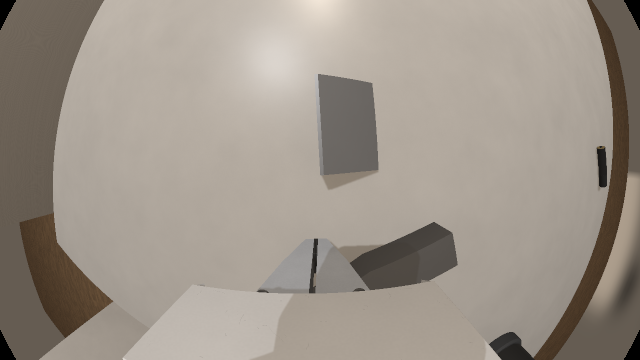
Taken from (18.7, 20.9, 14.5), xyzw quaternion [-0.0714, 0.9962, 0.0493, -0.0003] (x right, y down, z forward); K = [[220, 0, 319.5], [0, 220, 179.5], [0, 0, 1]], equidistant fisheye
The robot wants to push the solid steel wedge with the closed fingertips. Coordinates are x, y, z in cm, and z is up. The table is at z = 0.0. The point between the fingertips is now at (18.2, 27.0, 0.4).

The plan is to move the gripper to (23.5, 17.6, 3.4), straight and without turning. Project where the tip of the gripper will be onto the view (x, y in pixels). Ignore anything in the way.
(242, 85)

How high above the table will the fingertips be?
3.4 cm

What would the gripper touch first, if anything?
Nothing

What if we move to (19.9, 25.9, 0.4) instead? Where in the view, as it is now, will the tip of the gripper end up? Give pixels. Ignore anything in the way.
(292, 229)

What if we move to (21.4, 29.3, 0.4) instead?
(268, 268)

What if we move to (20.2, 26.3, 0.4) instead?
(288, 233)
